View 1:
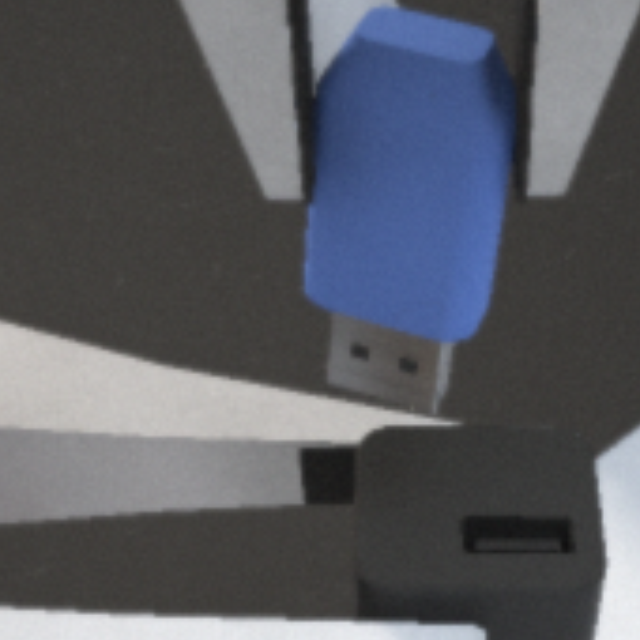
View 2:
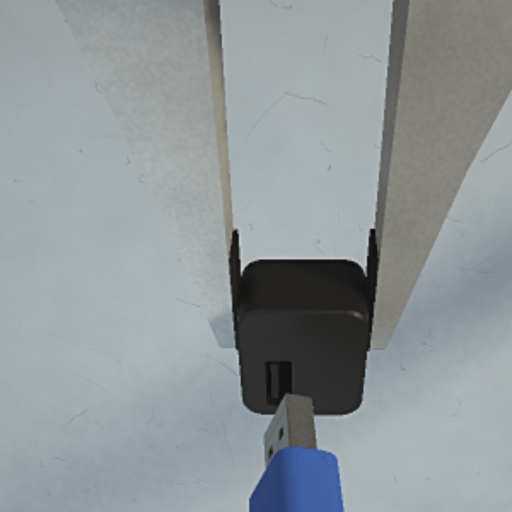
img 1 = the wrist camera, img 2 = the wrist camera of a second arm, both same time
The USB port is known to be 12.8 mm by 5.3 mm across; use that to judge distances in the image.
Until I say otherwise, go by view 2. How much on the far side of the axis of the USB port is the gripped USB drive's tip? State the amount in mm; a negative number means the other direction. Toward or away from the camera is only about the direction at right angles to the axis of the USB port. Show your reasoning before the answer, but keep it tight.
View 2: leading end at (286, 416), USB port at (278, 383)
View 1: leading end at (386, 386), USB port at (518, 534)
Let g be the gap along the axis, d the offset away from view 2's camera, and s the offset to the right in view 2
s ≈ 1.7 mm
In view 2 it looks 5.3 mm out along the axis: 0.72 g + 0.7 d - 0.01 s = 5.3
In view 1 it looks -15.3 mm across the axis (right is positive): 1.0 d - 0.1 s = -15.3
Solving: g = 22.1 mm, d = -15.1 mm
So: -15.1
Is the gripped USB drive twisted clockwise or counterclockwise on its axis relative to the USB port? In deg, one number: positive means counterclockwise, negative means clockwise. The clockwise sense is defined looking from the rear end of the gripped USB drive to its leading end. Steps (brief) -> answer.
Across its leading end, its midline runs from (273, 414) to (299, 418)
Matched to the USB port, that would run from (273, 417) to (300, 415)
So it's rolled about 19° clockwise
So: -19
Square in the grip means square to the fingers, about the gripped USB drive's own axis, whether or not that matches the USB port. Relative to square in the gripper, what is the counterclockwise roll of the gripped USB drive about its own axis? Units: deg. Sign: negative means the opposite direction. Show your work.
Across its leading end, its midline runs from (273, 414) to (299, 418)
Square in the fingers, that would run from (273, 417) to (300, 415)
So it's rolled about 19° clockwise
So: -19
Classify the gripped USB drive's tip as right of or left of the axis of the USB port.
right
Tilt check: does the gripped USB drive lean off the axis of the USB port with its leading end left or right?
left
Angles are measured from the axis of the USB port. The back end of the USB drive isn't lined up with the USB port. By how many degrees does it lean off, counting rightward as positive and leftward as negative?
+5°
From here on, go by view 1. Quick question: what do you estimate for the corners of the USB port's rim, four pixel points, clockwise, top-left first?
(461, 516), (572, 517), (576, 554), (462, 552)
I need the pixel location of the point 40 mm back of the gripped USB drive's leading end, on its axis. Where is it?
(422, 53)
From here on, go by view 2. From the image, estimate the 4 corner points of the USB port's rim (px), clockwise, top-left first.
(264, 360), (291, 361), (292, 405), (266, 405)
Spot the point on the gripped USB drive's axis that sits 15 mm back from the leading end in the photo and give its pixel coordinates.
(292, 495)
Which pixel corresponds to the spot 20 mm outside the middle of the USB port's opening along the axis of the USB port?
(275, 462)
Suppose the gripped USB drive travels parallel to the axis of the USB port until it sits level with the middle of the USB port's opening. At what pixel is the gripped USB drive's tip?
(289, 327)
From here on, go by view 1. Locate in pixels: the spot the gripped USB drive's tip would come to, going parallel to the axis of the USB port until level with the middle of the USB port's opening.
(386, 518)
